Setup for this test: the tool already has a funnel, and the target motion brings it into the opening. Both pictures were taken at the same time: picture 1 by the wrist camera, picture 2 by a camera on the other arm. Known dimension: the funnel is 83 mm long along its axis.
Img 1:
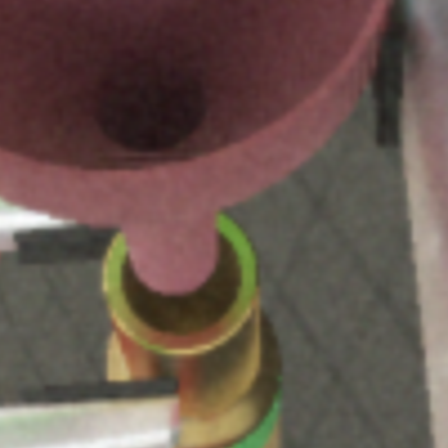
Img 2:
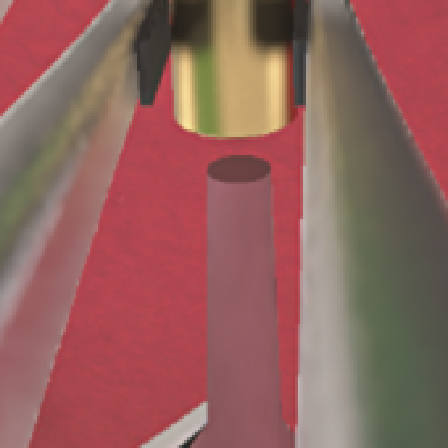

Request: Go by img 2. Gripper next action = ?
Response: It's lined up and straight, so guide it straight in.
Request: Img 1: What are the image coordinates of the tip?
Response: [174, 251]
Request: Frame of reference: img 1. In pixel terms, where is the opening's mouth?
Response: [181, 275]
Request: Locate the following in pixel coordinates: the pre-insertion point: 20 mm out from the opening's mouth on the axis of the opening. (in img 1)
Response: [173, 223]
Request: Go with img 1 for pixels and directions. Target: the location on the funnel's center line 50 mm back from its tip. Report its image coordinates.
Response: [148, 86]
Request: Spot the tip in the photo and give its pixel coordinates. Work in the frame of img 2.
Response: [238, 168]
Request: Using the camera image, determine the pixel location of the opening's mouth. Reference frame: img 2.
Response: [236, 114]
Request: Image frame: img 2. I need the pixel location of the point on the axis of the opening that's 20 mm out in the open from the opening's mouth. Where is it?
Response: [239, 229]
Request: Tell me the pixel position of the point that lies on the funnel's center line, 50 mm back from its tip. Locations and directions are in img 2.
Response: [245, 436]
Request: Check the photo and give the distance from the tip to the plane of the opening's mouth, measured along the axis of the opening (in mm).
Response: 9.1 mm
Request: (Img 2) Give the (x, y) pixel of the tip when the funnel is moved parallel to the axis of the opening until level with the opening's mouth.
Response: [237, 115]
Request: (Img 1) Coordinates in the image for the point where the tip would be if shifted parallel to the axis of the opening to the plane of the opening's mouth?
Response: [177, 274]
